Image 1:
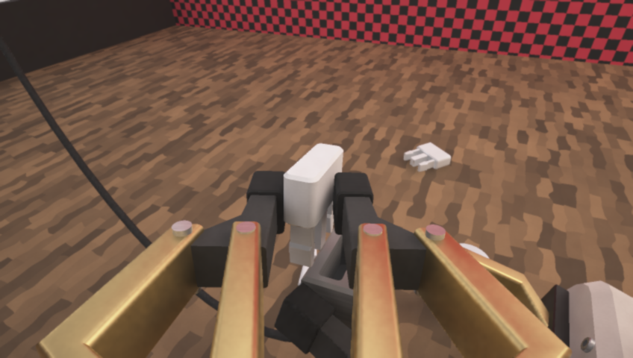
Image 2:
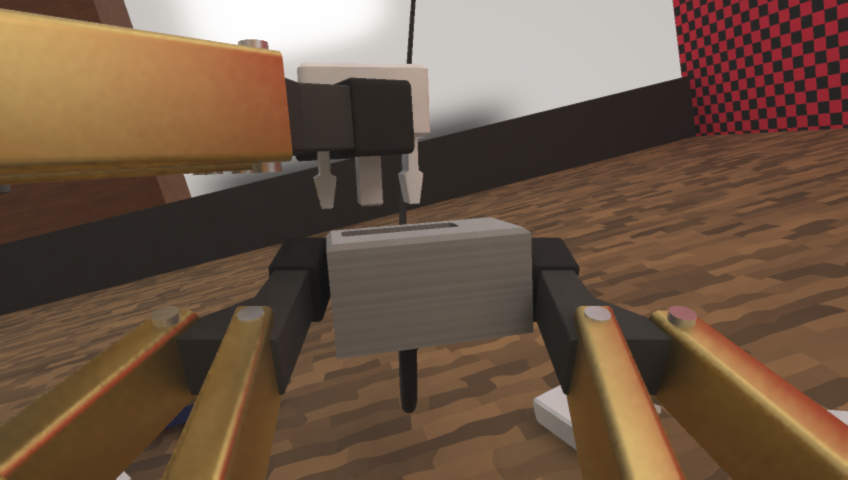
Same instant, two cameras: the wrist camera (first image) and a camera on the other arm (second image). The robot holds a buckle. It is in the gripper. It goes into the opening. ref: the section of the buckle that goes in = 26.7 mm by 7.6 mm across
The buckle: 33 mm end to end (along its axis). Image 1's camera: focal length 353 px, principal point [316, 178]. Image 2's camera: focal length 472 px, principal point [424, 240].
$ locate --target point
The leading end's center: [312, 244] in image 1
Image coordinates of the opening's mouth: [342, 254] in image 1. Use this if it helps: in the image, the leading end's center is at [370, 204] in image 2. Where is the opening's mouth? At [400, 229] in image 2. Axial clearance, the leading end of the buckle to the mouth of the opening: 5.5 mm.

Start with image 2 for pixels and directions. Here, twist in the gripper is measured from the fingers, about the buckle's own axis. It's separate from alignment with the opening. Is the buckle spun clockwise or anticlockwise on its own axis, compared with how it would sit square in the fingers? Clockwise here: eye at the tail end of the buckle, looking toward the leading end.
Clockwise
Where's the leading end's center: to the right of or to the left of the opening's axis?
Left
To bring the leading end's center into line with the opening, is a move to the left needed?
No
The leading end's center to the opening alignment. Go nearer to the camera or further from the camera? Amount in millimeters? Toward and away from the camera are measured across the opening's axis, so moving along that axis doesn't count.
Nearer, 8.6 mm
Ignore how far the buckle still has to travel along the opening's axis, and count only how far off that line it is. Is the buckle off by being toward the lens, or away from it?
Away from the lens, 8.6 mm.
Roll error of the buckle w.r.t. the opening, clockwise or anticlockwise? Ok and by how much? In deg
Anticlockwise, 2°
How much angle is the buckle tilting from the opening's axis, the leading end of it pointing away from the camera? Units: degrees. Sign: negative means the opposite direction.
0
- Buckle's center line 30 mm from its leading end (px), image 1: [315, 167]
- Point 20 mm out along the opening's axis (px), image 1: [345, 207]
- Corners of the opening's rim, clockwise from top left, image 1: [342, 231], [362, 236], [340, 281], [317, 274]
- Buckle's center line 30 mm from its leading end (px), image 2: [363, 80]
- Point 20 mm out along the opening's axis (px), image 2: [394, 143]
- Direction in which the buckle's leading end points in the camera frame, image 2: [0.03, 0.99, 0.17]
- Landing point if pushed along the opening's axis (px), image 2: [371, 226]
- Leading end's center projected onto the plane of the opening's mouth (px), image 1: [312, 257]
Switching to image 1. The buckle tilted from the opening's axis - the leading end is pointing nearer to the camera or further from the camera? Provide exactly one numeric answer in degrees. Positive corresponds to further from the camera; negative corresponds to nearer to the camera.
-1
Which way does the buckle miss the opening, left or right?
left
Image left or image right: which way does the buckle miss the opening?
Image left
